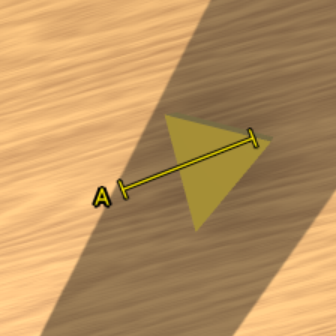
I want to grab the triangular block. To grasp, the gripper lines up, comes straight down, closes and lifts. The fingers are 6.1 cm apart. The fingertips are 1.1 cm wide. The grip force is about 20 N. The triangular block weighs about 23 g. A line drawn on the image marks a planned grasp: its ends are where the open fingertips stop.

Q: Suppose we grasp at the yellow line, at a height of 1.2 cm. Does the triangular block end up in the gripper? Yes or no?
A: No
